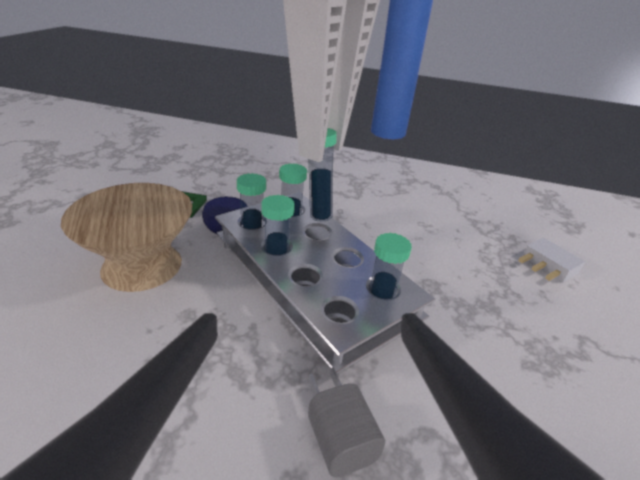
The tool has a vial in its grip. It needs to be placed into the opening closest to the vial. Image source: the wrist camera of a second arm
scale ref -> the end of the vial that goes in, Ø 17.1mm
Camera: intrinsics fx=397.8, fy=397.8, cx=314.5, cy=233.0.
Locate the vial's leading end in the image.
[321, 216]

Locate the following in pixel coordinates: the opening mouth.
[317, 231]

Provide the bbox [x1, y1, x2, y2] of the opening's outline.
[304, 224, 330, 238]

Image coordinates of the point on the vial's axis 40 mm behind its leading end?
[320, 166]

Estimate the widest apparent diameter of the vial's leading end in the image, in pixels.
21 px

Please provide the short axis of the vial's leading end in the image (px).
10 px

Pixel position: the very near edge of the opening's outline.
[316, 238]

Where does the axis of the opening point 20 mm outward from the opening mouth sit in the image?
[319, 208]

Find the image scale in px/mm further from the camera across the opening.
0.8

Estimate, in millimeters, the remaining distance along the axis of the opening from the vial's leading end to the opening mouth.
11.4 mm

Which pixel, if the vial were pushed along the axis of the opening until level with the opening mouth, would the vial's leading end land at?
[320, 229]

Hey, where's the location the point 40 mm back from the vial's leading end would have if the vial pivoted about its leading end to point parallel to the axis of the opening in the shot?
[326, 167]

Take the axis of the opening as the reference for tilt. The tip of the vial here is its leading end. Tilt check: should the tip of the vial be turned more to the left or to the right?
left

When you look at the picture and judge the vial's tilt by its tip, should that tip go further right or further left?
The tip should go further left.

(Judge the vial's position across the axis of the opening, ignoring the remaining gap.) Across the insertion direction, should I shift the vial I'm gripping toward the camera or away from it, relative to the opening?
I should shift it toward the camera.

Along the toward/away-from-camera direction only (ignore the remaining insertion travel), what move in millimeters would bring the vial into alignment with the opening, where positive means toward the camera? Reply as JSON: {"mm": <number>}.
{"mm": 3.4}
